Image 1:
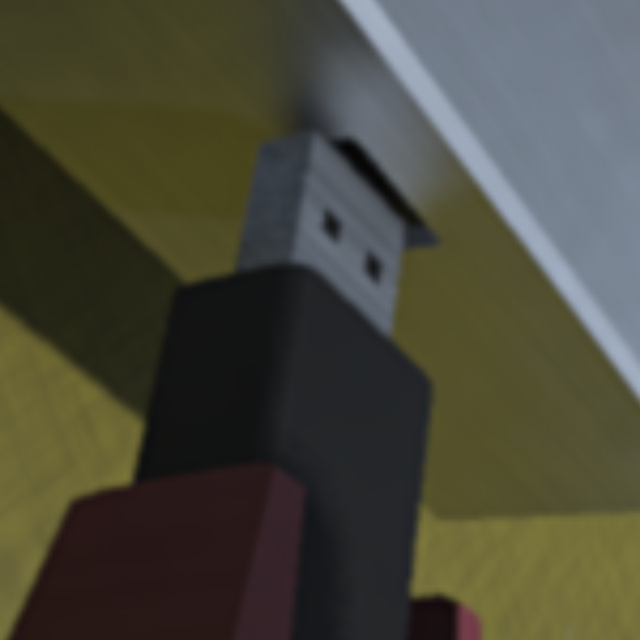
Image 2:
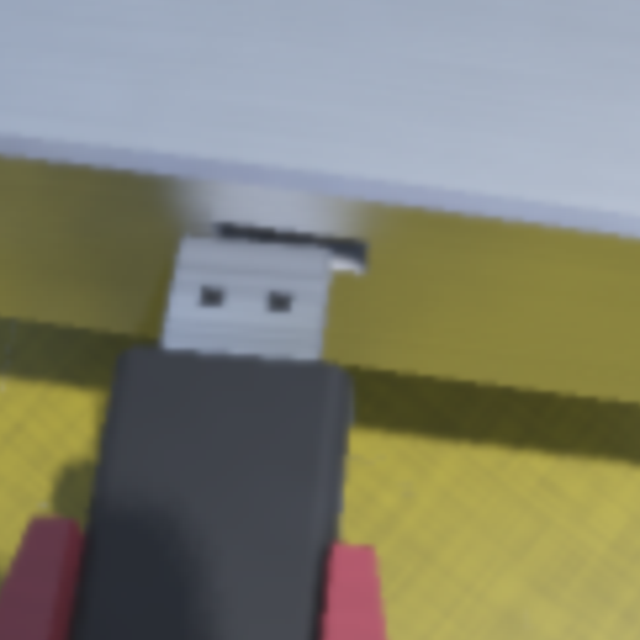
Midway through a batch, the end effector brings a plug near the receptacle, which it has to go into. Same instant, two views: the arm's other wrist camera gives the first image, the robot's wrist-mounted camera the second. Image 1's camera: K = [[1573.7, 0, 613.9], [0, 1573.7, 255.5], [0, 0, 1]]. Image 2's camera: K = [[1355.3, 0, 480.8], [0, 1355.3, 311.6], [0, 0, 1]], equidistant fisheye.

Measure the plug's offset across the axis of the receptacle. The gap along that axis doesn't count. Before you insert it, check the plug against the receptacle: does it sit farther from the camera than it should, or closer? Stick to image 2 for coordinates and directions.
Farther
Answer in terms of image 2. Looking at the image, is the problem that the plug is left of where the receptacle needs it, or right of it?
It's left of it.
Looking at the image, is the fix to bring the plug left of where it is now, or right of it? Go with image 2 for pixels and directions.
The fix is to bring it right.
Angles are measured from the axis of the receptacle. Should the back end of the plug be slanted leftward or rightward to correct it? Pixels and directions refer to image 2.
It should be slanted leftward.
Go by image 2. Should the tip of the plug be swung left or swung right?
It should be swung right.
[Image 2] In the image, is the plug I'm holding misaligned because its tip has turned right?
No
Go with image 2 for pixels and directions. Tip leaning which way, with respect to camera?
Away from the camera.
